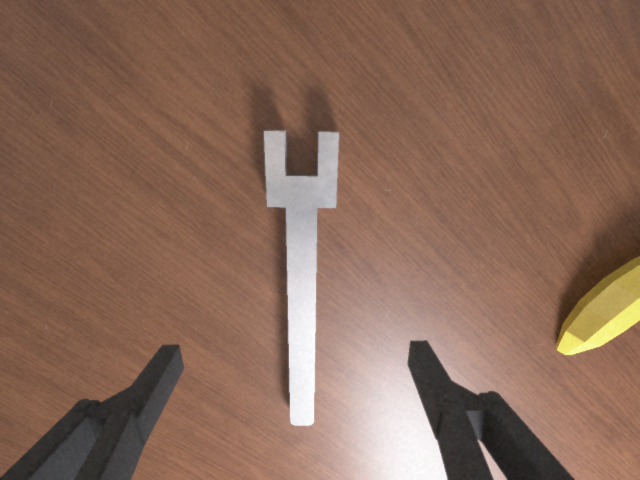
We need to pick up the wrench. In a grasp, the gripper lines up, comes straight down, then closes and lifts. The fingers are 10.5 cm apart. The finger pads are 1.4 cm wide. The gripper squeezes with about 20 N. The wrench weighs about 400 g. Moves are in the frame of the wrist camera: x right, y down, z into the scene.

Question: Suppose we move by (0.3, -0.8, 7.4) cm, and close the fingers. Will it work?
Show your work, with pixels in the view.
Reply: Open fingertips: (232, 306) and (384, 303)
Their height above the table: 0.4 cm
Way in: clear.
The fingers overlap it by 0.7 cm from their tips.
Width at the pads: 1.8 cm
Once gripped, the pads press on it head-on.
Weight: about 400 g
Center of mass: (302, 288), 1.4 cm horizontally from the middle of where it's gripped
The pads can hold that.
Answer: Yes

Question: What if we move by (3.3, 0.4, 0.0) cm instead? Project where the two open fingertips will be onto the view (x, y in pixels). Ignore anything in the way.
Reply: (254, 364) and (480, 360)

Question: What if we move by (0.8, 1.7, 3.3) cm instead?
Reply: (221, 365) and (407, 362)
